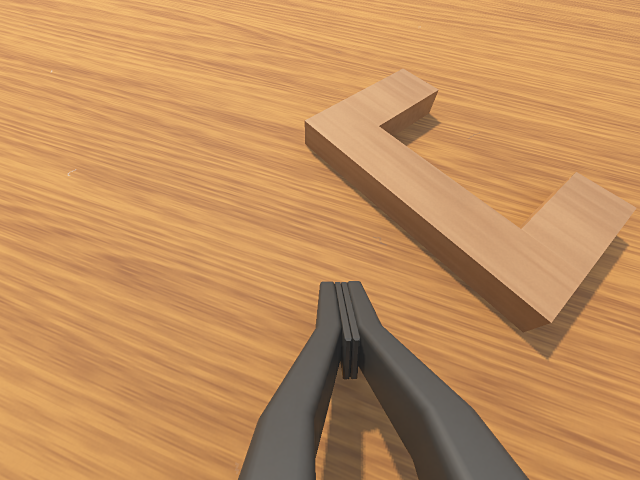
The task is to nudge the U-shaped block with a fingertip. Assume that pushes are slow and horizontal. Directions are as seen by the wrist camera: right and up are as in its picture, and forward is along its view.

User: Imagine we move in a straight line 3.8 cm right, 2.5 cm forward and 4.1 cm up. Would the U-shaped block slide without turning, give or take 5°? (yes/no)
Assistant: yes

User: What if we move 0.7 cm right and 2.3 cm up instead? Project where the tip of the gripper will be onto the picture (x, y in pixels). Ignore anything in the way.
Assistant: [360, 229]

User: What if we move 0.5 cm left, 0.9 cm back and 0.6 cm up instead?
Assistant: [325, 283]
